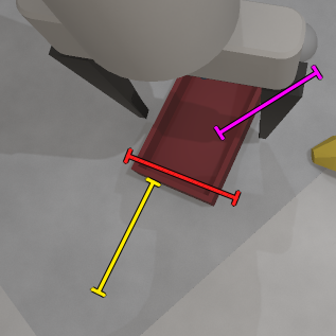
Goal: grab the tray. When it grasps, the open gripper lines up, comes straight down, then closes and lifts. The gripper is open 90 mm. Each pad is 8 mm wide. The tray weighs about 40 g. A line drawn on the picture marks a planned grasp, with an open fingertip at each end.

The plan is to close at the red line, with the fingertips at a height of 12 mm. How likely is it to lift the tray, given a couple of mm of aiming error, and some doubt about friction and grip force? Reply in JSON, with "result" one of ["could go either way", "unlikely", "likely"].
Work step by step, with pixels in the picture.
Open fingertips: [128, 155] and [236, 198]
Way in: clear.
The fingers overlap it by 7 mm from their tips.
Width at the pads: 64 mm
Once gripped, the pads press on it head-on.
Weight: about 40 g
Center of mass: [204, 125], 46 mm horizontally from the middle of where it's gripped
The pads can hold that.
Answer: {"result": "likely"}
